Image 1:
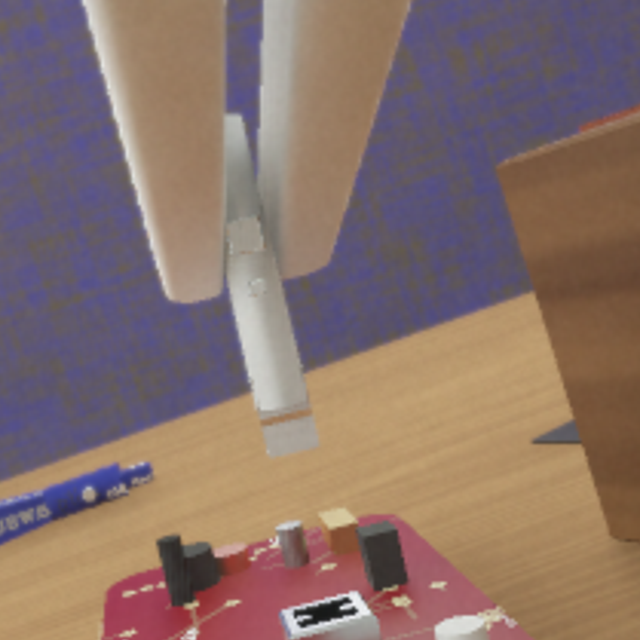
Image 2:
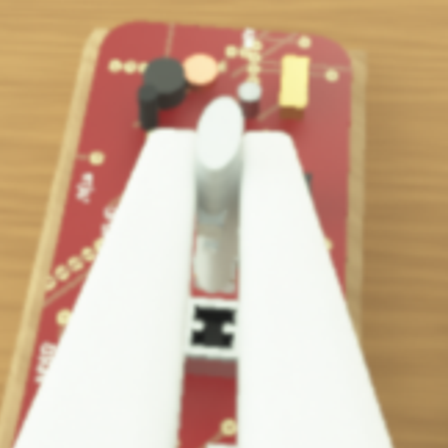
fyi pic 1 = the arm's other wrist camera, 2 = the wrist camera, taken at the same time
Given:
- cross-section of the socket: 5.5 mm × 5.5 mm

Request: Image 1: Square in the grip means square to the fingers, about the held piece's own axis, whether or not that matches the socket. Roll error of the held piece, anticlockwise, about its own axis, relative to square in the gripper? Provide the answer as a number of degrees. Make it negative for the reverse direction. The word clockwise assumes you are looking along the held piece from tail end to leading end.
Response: -8
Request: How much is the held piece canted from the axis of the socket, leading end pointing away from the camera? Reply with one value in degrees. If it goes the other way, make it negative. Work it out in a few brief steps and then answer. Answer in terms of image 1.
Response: If it were straight, the held piece would be seen about 80° from end-on
It's seen about 80° from end-on
Its tail end leans 80 - 80 = 0°
Answer: 0
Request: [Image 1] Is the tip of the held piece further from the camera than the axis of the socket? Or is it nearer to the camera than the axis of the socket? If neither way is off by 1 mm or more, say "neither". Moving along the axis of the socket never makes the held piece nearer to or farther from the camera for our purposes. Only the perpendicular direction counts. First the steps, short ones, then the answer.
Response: Image 1: leading end at (293,448), socket at (325,612)
Image 2: leading end at (217,273), socket at (213,327)
Let g be the gap along the axis, d the offset away from image 1's camera, and s the offset to the right in image 1
s ≈ 0.6 mm
In image 1 it looks 15.3 mm out along the axis: 0.95 g + 0.31 d = 15.3
In image 2 it looks 6.2 mm out along the axis: 0.42 g + 0.89 d - 0.18 s = 6.2
Solving: g = 16.3 mm, d = -0.6 mm
Answer: neither
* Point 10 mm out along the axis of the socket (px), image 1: (301,512)
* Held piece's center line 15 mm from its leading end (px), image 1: (256,292)
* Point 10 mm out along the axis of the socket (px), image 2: (213,292)
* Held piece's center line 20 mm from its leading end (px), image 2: (218,186)
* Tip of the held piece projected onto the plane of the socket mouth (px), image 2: (217,331)
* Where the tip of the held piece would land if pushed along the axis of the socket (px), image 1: (331,612)
